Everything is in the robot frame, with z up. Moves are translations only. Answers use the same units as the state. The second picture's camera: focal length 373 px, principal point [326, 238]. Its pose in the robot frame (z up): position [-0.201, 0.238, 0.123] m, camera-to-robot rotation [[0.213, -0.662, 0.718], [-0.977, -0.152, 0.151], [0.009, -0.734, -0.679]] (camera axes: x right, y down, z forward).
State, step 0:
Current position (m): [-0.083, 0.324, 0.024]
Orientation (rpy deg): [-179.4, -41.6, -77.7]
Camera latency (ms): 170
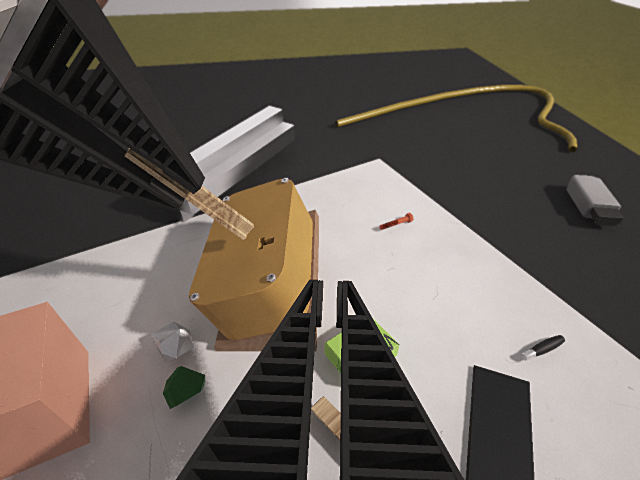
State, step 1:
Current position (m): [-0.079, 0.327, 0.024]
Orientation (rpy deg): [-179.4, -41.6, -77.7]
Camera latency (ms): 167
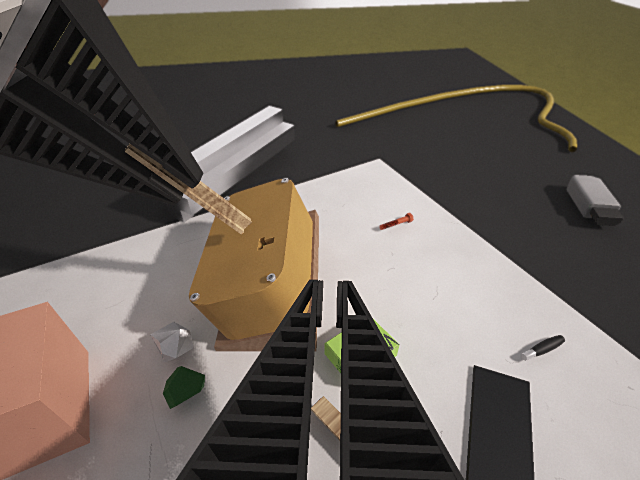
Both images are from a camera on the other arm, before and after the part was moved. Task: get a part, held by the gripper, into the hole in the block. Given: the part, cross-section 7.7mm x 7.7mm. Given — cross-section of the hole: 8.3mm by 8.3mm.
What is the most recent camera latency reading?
167 ms

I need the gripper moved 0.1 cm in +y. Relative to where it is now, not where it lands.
[0.000, 0.001, 0.000]

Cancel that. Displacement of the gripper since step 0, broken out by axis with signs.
[0.004, 0.003, 0.000]
